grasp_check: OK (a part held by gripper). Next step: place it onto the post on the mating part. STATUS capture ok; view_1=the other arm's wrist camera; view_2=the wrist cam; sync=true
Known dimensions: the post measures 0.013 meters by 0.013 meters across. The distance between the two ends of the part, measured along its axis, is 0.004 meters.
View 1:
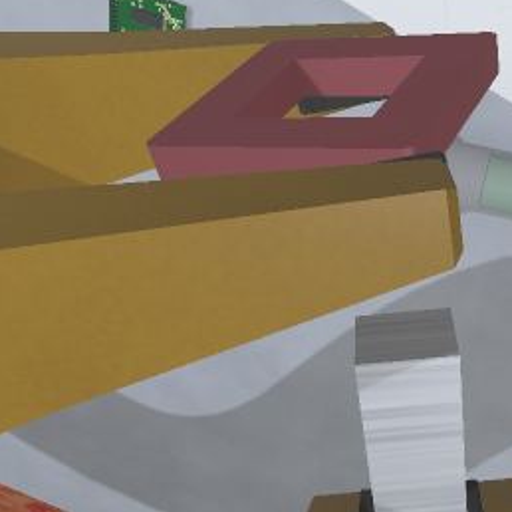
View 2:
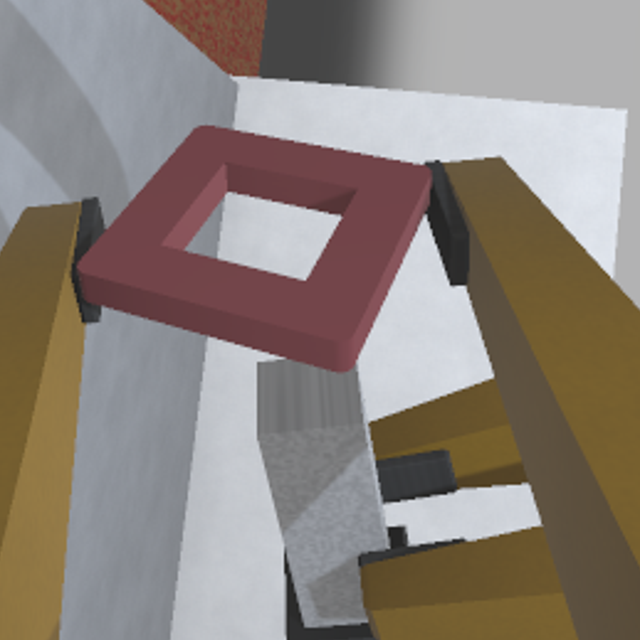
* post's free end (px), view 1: [404, 334]
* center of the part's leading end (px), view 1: [338, 125]
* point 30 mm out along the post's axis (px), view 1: [382, 86]
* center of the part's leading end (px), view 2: [263, 247]
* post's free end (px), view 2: [307, 391]
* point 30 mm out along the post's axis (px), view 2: [265, 192]
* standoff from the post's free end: 26.3 mm
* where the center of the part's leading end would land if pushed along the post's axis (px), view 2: [302, 422]
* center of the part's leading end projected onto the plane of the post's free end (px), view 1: [364, 335]
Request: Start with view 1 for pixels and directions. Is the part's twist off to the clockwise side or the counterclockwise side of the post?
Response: clockwise
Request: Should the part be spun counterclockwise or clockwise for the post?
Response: Counterclockwise
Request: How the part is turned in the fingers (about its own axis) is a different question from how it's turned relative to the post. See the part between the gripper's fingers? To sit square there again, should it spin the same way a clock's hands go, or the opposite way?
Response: It should spin the opposite way to a clock's hands, by 26.8°.
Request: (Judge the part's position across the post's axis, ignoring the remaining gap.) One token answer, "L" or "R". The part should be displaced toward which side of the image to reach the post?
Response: R
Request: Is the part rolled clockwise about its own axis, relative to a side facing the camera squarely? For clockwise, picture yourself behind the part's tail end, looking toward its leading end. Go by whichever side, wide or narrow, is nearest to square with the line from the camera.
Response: yes
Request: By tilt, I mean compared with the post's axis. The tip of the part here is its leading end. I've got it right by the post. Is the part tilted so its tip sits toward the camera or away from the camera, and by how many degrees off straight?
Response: Tip away from the camera, 7.2°
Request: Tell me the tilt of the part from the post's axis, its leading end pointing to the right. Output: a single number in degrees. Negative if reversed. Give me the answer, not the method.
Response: 4.5
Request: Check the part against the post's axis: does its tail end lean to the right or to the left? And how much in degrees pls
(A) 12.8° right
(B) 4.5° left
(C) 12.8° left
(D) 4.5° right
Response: B
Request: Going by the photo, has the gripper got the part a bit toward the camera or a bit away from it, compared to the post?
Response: A bit away from the camera, 1.0 mm.
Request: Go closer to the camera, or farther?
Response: Closer.
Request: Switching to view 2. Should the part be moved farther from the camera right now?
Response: Yes
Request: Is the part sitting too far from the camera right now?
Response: No
